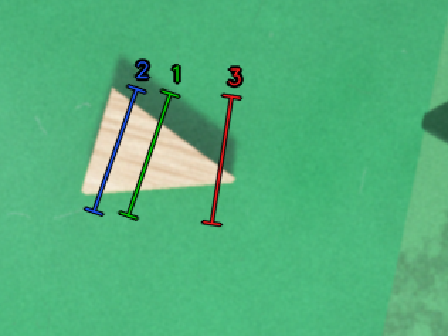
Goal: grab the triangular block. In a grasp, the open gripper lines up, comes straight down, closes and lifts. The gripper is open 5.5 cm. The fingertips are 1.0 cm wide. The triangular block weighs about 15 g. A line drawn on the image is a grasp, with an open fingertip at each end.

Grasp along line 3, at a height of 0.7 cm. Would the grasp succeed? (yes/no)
yes
